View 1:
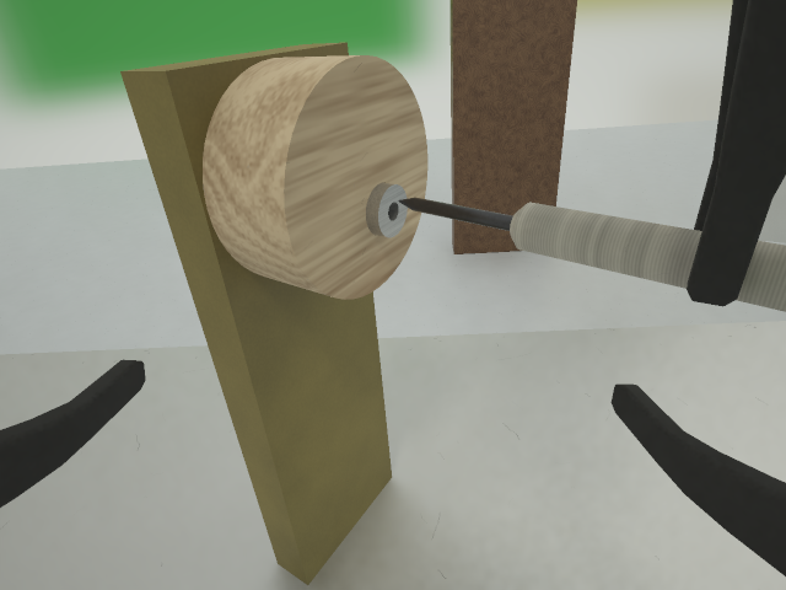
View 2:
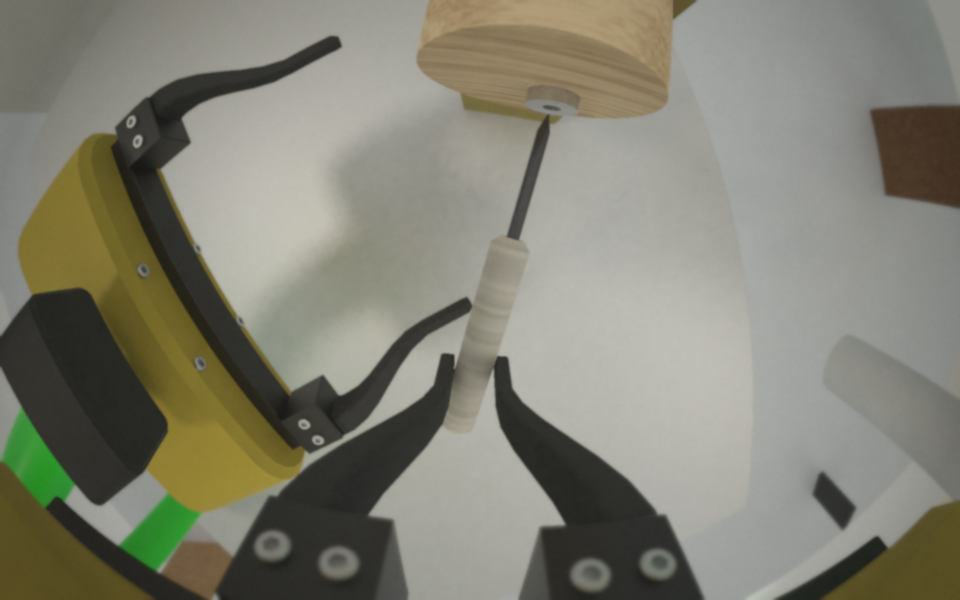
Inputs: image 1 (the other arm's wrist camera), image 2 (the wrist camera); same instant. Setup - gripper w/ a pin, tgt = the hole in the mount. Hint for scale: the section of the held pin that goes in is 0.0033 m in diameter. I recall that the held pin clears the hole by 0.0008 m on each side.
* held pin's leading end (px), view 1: [399, 201]
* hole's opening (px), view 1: [393, 211]
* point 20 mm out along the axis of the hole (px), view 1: [463, 223]
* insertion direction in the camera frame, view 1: [-0.83, -0.23, 0.51]
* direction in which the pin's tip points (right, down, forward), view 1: [-0.75, -0.27, 0.60]
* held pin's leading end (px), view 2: [548, 114]
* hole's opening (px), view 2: [551, 108]
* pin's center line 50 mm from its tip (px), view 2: [493, 305]
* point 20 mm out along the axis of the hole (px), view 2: [540, 182]
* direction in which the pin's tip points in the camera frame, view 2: [0.27, -0.93, -0.27]
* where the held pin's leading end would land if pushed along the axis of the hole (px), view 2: [550, 103]
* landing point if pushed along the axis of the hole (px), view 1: [390, 199]
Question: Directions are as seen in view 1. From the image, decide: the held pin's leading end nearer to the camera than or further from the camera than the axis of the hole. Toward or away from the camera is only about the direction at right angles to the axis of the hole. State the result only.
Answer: nearer
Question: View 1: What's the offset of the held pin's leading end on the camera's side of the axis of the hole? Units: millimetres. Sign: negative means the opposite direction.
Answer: +2.4
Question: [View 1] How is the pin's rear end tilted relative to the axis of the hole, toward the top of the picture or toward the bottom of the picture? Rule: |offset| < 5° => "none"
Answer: none
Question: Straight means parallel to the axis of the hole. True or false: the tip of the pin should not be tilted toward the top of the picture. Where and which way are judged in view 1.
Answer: True
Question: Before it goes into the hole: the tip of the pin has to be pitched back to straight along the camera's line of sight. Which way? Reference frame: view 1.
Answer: Toward the lens
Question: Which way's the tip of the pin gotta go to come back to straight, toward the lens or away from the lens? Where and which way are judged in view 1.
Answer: Toward
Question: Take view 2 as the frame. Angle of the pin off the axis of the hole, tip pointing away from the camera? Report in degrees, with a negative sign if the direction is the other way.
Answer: +2
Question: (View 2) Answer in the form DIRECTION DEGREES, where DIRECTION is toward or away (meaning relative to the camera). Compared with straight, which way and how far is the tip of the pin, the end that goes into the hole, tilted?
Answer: away 2
